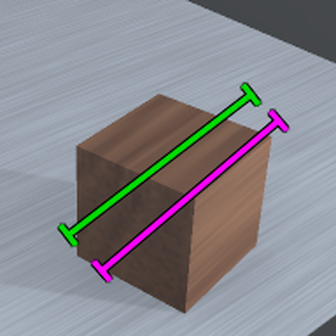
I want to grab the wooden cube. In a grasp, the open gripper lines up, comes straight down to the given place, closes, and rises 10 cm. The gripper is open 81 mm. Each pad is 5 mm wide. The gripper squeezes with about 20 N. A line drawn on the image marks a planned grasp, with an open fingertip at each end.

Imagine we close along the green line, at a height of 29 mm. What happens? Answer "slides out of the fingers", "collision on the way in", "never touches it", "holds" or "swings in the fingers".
holds
